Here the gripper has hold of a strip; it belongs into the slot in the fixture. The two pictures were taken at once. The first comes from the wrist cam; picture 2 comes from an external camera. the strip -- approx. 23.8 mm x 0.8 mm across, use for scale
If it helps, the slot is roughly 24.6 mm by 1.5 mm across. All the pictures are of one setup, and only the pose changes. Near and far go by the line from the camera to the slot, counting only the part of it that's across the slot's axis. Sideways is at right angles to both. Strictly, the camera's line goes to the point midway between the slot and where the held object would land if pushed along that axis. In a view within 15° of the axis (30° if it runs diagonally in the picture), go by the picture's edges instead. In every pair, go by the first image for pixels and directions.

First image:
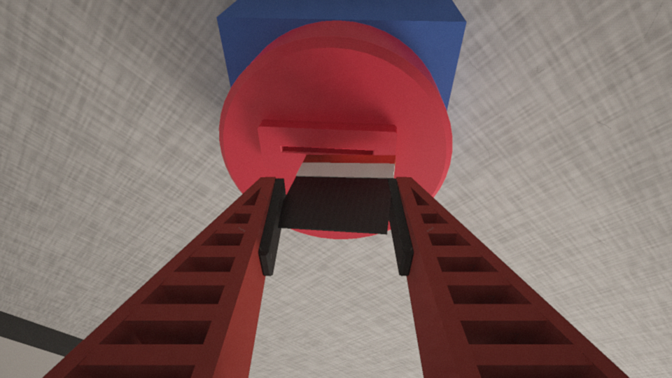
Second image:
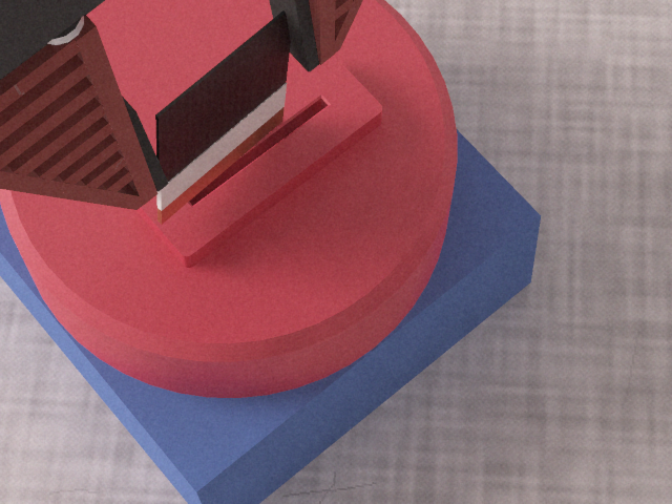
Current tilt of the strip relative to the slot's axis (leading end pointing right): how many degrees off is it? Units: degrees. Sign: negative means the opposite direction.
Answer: 6.4
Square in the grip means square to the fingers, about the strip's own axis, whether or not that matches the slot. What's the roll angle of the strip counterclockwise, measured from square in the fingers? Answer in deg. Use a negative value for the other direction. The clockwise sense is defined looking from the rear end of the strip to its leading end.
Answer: 6.7
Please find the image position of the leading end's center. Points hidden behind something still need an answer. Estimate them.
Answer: x=349, y=156
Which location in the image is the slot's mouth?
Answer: x=326, y=151

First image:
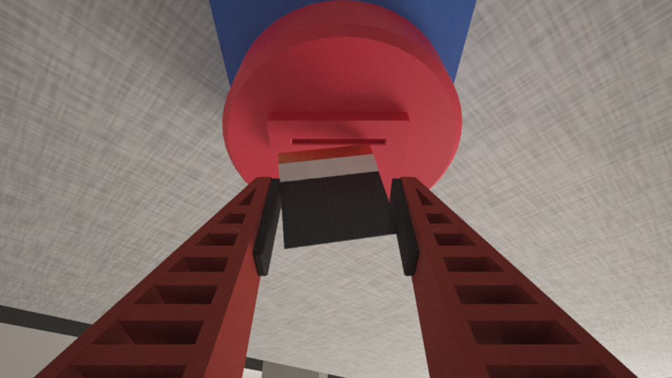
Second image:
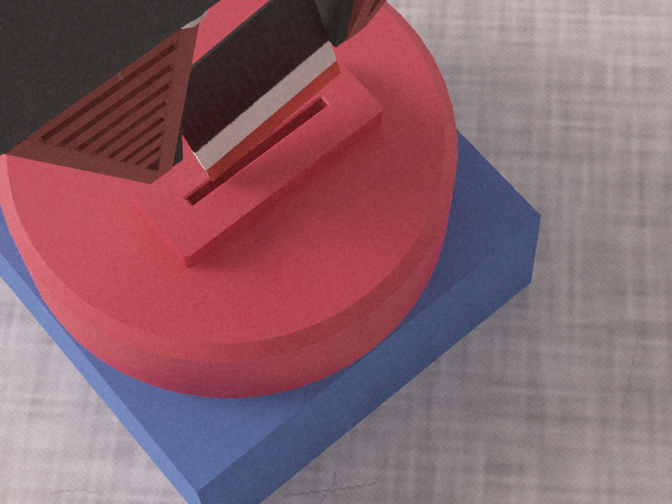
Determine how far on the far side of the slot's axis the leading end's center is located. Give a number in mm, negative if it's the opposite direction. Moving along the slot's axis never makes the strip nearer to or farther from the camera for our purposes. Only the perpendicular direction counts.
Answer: 0
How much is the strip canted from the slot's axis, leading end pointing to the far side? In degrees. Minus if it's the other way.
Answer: -3.4
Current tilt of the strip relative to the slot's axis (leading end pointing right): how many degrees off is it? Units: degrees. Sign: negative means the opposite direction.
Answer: -9.3
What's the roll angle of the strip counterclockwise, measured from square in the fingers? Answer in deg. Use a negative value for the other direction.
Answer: -0.3
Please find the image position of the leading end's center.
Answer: x=324, y=149
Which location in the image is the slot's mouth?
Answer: x=338, y=142

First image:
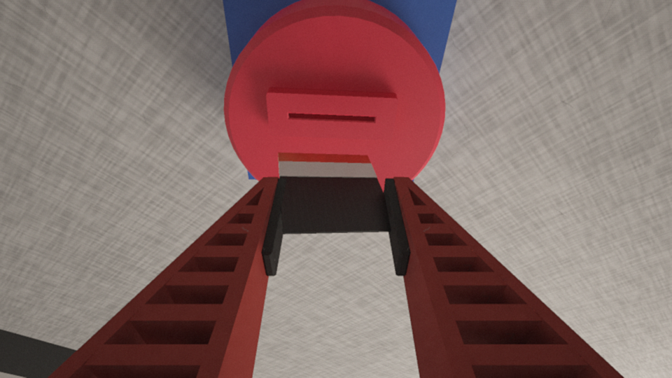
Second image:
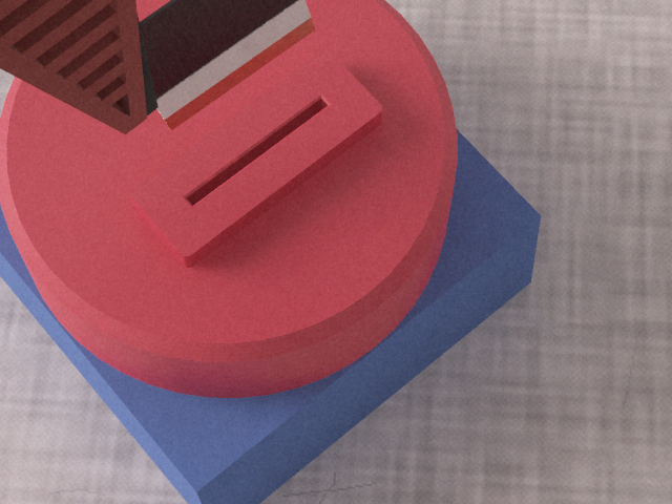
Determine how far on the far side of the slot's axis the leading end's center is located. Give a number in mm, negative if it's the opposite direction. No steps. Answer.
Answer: 5
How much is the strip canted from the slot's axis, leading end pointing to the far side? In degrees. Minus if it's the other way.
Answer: -0.8
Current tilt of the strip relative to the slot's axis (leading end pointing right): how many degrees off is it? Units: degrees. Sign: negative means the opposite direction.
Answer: -9.6
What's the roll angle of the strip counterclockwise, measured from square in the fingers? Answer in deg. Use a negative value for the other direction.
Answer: -8.3
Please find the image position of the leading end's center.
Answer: x=324, y=155
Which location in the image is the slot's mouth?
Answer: x=331, y=117

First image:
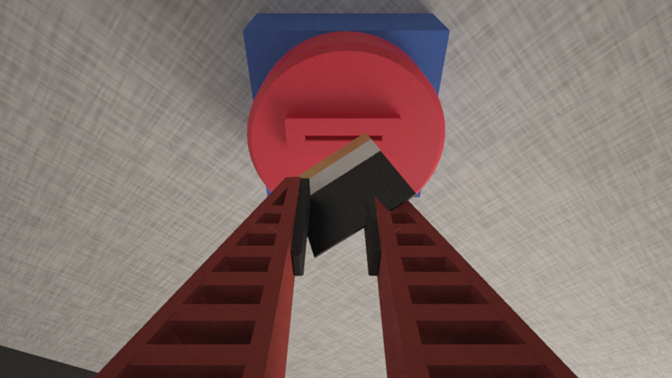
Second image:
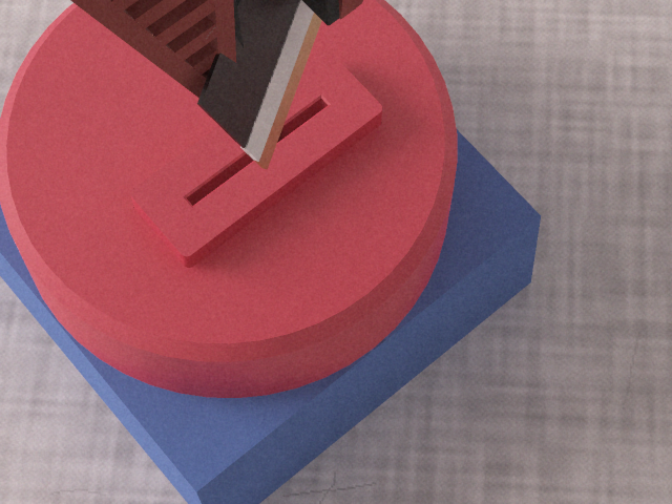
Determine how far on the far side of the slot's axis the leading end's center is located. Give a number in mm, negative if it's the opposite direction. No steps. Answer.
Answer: -4
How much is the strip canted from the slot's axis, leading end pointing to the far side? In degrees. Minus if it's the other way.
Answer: -0.5
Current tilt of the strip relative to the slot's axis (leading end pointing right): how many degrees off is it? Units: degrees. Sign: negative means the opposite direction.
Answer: -16.3
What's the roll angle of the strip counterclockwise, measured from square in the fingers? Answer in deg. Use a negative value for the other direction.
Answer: 28.7
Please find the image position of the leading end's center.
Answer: x=327, y=158
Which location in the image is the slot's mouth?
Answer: x=343, y=138

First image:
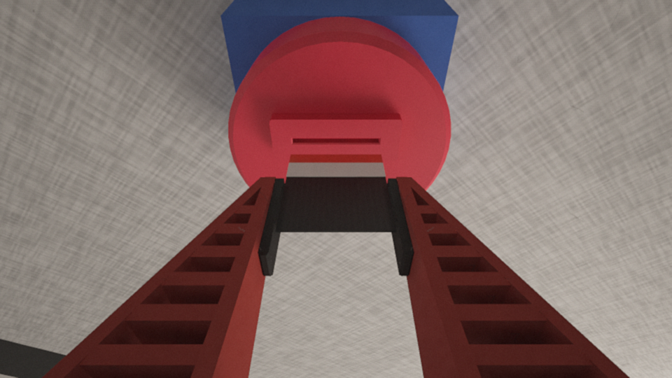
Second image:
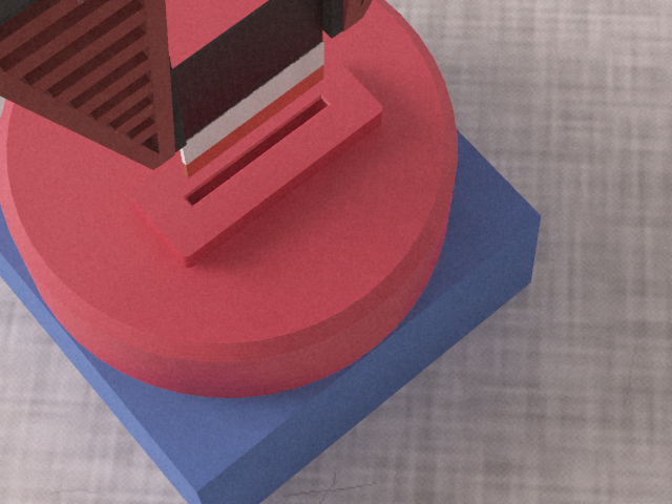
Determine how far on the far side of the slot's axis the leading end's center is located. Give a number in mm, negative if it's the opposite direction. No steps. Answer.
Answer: 0
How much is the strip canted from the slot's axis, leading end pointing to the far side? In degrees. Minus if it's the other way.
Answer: 0.0
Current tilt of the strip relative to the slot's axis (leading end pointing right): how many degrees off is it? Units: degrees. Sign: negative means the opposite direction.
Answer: 0.0
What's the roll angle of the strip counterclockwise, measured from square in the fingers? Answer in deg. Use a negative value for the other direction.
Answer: 0.0
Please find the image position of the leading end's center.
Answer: x=335, y=155
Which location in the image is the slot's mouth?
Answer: x=335, y=141

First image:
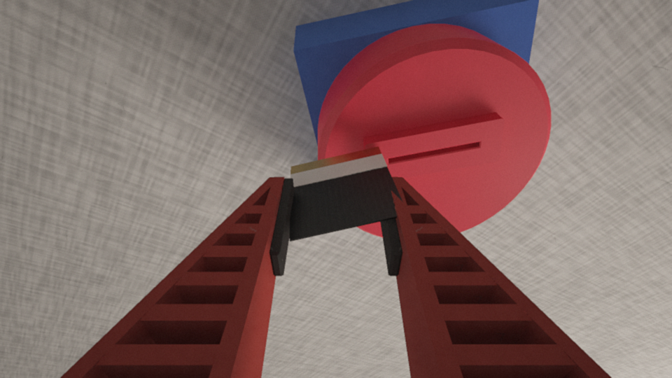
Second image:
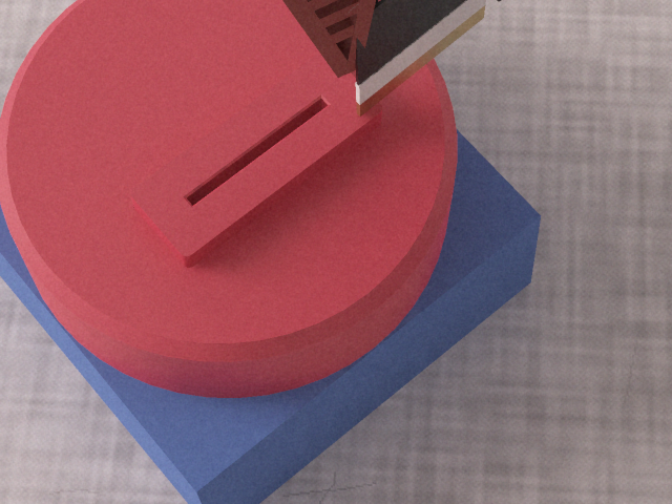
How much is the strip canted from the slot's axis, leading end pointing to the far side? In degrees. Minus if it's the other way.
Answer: 0.6
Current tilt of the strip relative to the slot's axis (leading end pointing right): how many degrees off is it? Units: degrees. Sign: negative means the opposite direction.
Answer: -3.5
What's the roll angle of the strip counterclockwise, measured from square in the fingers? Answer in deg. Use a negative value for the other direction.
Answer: 11.4
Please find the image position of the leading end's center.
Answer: x=334, y=157
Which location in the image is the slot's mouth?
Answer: x=433, y=153
